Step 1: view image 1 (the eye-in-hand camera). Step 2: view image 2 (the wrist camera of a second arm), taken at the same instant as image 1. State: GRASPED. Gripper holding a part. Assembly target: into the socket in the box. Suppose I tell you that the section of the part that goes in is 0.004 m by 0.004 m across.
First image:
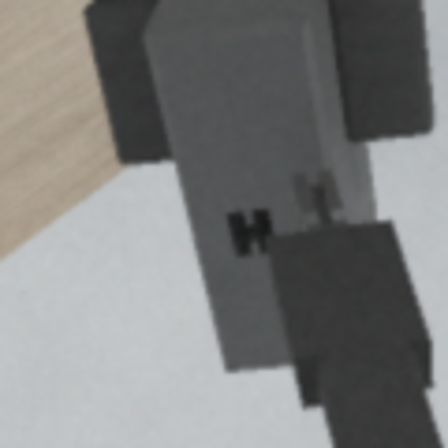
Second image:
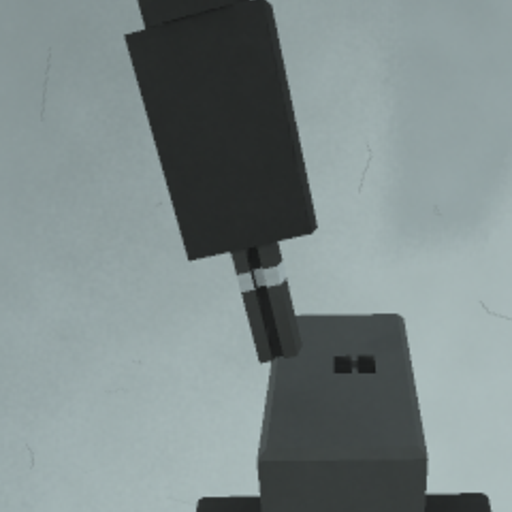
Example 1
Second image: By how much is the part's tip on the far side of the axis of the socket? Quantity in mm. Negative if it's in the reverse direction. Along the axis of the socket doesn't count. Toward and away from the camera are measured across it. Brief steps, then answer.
The second image: tip at [281, 355], socket at [354, 364]
The first image: tip at [314, 190], socket at [252, 233]
Let g be the gap along the axis, d the offset away from the second image's camera, and s the offset to the right in the second image
s ≈ -7.7 mm
In the second image it looks 1.0 mm out along the axis: 0.91 g + 0.42 d + 0.02 s = 1.0
In the first image it looks -5.6 mm out along the axis: 0.4 g + 0.82 d + 0.42 s = -5.6
Solving: g = 3.4 mm, d = -4.5 mm
=> -4.5

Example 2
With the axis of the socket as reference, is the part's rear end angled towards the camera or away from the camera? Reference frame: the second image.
Away

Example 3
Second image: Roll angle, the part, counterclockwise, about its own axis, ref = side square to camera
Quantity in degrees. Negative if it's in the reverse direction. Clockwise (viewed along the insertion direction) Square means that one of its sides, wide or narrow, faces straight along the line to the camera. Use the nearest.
-11

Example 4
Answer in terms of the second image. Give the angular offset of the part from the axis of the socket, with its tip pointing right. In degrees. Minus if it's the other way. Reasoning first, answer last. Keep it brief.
Tip at [281, 355]
20 mm back along its center line: [227, 135]
If it were straight, that would be at [266, 134]
The difference has a component of 42.6 px left
At about 11.38 px/mm, that's 42.6 / 11.38 = 3.7 mm
Its rear end leans asin(3.7 / 20) = 11° that way, so its tip points right
=> 11

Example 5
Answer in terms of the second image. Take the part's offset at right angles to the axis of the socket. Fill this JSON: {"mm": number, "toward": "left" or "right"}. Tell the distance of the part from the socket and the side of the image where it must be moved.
{"mm": 7.7, "toward": "right"}

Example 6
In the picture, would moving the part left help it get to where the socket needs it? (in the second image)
No
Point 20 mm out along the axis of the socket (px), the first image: [231, 323]
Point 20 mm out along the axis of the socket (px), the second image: [354, 162]
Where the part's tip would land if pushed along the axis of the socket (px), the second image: [283, 385]
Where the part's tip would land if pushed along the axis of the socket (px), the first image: [316, 177]
